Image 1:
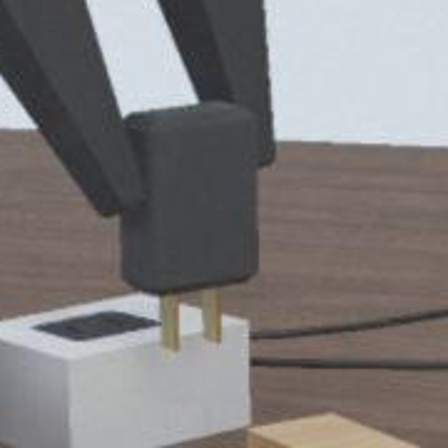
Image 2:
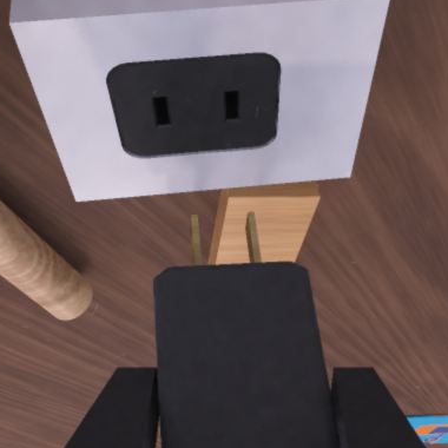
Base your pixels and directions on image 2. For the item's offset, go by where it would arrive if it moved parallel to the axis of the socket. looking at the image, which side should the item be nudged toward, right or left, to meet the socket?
left

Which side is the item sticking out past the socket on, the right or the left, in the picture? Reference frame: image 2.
right

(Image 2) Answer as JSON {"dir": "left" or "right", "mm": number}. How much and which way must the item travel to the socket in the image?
{"dir": "left", "mm": 2.4}

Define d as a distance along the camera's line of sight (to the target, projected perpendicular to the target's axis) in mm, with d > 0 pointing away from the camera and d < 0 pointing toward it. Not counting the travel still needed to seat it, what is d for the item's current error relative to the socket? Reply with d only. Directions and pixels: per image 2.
34.6

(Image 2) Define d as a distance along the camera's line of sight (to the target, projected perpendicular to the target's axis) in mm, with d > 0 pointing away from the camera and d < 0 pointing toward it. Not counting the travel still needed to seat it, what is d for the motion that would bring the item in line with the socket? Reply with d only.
-34.6

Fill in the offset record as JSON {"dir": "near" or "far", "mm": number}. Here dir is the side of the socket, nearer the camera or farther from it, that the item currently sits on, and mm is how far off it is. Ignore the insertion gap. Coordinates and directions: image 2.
{"dir": "far", "mm": 34.6}

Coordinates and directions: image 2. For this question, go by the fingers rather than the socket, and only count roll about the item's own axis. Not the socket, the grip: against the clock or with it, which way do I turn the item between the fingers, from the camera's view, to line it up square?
against

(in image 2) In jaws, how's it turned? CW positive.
+5°

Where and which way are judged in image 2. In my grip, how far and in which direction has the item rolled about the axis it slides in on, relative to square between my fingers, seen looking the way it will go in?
5° clockwise

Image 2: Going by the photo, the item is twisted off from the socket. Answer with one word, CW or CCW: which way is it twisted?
CW

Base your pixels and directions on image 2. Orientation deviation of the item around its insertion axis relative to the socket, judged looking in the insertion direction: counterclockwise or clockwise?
clockwise

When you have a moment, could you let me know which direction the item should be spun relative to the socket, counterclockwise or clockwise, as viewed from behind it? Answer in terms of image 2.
Counterclockwise
